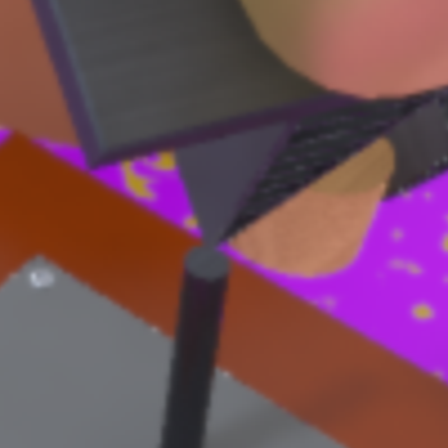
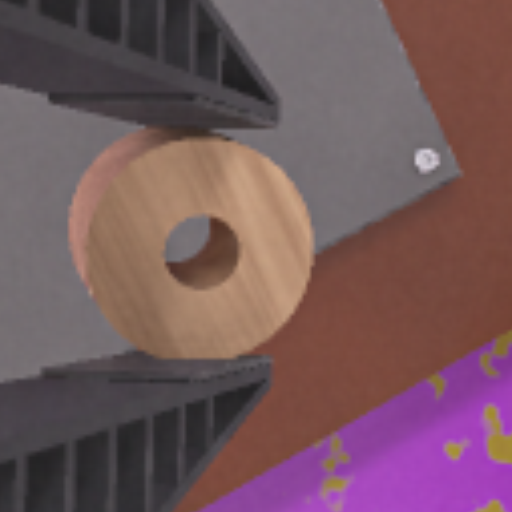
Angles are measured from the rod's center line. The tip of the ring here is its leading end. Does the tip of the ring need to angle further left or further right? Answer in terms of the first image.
Further right

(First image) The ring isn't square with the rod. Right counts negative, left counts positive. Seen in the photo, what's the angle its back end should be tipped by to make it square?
8°

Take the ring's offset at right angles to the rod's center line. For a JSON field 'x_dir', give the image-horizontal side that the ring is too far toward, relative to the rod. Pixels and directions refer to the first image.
right

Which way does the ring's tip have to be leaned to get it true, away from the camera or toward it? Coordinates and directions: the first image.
Away
